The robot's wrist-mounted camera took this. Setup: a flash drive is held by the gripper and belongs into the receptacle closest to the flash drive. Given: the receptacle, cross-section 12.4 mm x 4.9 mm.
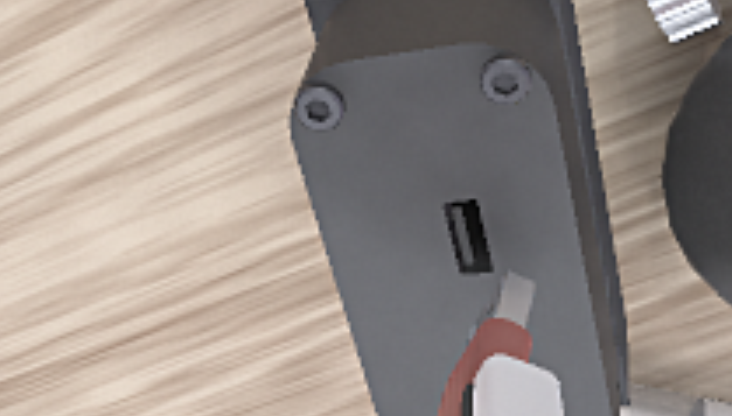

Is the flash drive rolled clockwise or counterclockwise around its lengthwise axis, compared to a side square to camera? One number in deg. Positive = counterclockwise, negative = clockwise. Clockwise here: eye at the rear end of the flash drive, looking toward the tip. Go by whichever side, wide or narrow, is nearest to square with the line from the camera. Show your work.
Across its tip, its midline runs from (488, 298) to (518, 312)
Square to the camera, that would run from (487, 301) to (519, 309)
So it's rolled about 14° clockwise
Answer: -14
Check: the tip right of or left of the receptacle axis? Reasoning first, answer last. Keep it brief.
Tip at (503, 305), receptacle at (468, 238)
Gap along the axis ≈ 6.6 mm
Pushed straight in, it lands at (506, 277)
Its miss has a component of 42.3 px right
Scale that way ≈ 7.1 px/mm
Offset = 42.3 / 7.1 = 6.0 mm
Answer: right
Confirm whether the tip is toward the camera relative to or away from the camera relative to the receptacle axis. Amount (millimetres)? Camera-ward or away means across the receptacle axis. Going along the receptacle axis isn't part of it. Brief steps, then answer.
Tip at (503, 305), receptacle at (468, 238)
Gap along the axis ≈ 6.6 mm
Pushed straight in, it lands at (506, 277)
Its miss has a component of 34.7 px away from the camera
Scale that way ≈ 5.79 px/mm
Offset = 34.7 / 5.79 = 6.0 mm
Answer: away, 6.0 mm
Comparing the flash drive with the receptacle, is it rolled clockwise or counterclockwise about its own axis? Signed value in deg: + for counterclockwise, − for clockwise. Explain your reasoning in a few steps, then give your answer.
Across its tip, its midline runs from (488, 298) to (518, 312)
Matched to the receptacle, that would run from (487, 306) to (519, 304)
So it's rolled about 36° clockwise
Answer: -36
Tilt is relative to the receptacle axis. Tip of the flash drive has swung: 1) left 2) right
2
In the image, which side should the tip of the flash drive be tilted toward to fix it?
Left
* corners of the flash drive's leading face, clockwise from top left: (507, 268), (537, 282), (500, 340), (471, 327)
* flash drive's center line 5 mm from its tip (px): (497, 327)
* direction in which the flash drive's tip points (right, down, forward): [0.20, -0.55, 0.81]
